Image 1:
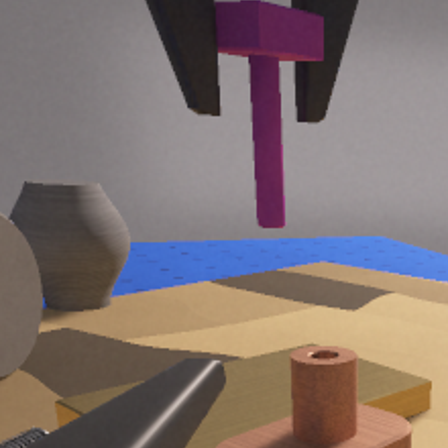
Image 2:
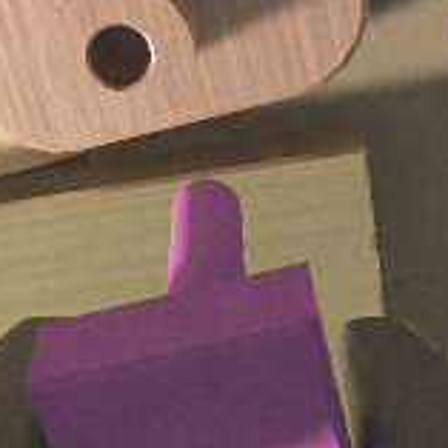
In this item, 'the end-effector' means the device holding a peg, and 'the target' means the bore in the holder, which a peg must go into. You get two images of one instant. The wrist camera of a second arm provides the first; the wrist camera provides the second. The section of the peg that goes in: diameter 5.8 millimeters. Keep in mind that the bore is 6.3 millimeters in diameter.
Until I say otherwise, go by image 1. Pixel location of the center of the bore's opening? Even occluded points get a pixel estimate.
(323, 354)

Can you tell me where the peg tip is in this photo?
(271, 226)

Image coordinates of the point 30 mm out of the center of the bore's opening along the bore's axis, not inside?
(321, 222)

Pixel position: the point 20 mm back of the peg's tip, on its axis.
(267, 127)

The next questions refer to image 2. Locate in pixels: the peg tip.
(207, 209)

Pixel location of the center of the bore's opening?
(120, 57)

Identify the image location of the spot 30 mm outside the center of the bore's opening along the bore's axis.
(97, 155)

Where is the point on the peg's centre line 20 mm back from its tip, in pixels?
(207, 313)

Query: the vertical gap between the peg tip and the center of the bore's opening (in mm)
28.7

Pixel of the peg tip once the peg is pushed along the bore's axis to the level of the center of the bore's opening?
(208, 106)

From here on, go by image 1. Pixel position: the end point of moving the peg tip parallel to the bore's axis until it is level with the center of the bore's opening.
(277, 355)

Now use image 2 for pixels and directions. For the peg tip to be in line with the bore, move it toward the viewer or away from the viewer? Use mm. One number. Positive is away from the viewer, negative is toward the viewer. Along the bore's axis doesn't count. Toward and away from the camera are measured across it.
-4.0

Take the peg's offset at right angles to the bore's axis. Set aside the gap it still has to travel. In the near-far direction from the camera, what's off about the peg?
It's too far from the camera.

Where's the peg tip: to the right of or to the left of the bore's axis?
Right
